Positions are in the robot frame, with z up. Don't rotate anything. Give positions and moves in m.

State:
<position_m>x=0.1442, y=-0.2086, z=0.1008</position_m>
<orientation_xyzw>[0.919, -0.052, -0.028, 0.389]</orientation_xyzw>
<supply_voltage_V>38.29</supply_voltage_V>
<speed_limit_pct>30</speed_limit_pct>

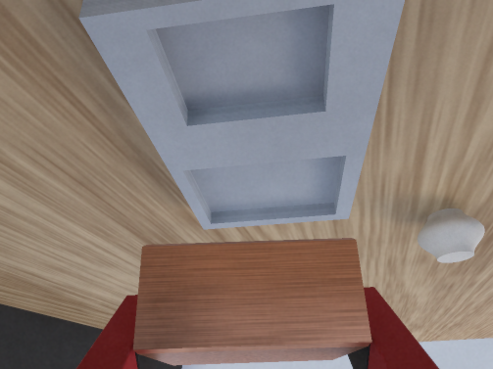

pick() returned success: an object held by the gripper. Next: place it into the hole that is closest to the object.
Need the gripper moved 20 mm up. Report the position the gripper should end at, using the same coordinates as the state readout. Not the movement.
x=0.1442, y=-0.2086, z=0.1208

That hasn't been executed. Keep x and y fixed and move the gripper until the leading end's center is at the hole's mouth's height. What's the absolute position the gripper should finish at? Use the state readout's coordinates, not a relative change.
x=0.1442, y=-0.2086, z=0.0315
